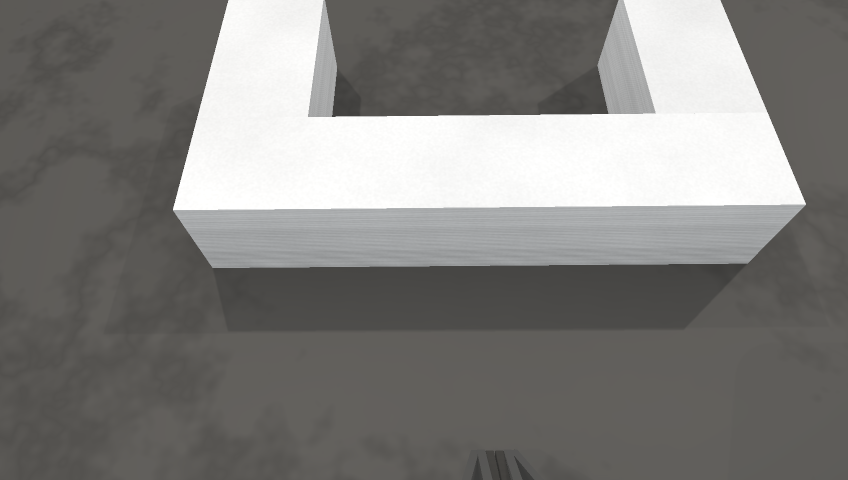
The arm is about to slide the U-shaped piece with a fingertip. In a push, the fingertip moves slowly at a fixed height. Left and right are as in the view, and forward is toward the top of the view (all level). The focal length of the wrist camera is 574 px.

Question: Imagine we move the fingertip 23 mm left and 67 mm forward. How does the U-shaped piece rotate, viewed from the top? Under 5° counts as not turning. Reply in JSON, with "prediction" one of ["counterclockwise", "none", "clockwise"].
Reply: {"prediction": "clockwise"}
